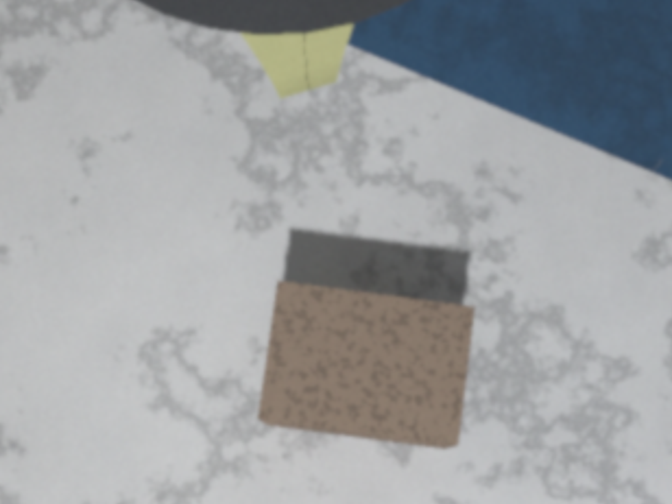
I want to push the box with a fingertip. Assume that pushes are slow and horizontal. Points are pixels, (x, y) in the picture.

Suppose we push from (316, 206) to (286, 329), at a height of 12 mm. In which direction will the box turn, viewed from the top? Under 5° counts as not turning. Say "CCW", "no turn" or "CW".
CCW
